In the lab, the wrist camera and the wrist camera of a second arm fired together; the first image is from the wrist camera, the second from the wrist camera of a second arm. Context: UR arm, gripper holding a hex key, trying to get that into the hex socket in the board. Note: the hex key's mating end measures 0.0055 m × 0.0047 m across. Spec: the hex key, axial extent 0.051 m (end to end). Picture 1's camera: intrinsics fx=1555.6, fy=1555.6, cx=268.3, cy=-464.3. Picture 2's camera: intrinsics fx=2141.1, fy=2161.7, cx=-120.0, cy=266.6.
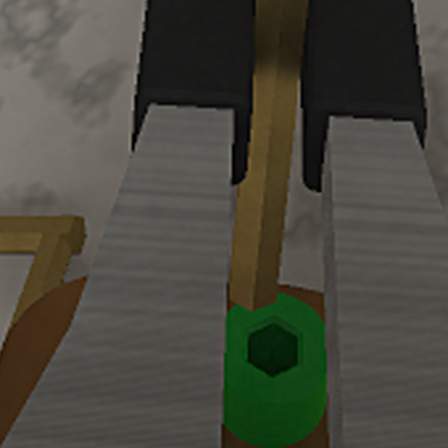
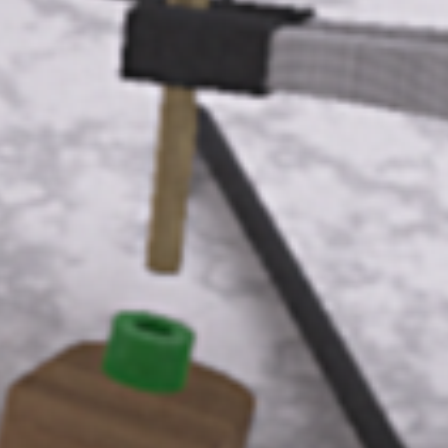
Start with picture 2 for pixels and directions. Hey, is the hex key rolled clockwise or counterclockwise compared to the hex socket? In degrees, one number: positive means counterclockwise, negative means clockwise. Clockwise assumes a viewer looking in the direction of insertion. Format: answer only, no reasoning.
2

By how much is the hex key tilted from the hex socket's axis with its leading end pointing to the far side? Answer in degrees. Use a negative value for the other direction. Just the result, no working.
-4

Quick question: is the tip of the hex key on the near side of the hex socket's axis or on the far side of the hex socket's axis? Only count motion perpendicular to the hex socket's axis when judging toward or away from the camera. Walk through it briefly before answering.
Picture 2: leading end at [162, 272], hex socket at [154, 326]
Picture 1: leading end at [252, 291], hex socket at [273, 346]
Let g be the gap along the axis, d the offset away from picture 2's camera, and s the offset to the right in picture 2
s ≈ -0.6 mm
In picture 2 it looks 7.5 mm out along the axis: 0.95 g + 0.32 d = 7.5
In picture 1 it looks -2.5 mm across the axis (right is positive): 0.95 d + 0.31 s = -2.5
Solving: g = 8.7 mm, d = -2.4 mm
=> near side

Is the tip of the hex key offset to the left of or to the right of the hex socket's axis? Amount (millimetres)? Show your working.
Leading end at [162, 272], hex socket at [154, 326]
Gap along the axis ≈ 8.7 mm
Pushed straight in, it lands at [148, 330]
Its miss has a component of 4.7 px left
Scale that way ≈ 7.22 px/mm
Offset = 4.7 / 7.22 = 0.7 mm
=> left, 0.7 mm
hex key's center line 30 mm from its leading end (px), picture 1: [276, 48]
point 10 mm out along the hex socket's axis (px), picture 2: [170, 259]
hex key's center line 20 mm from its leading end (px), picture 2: [176, 127]
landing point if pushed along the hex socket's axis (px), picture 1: [249, 345]

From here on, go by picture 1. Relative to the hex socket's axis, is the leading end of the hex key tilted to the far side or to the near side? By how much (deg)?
near side, 8°

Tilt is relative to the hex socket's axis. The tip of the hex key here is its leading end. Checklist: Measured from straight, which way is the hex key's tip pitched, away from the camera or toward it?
The tip is pitched 8° toward the camera.
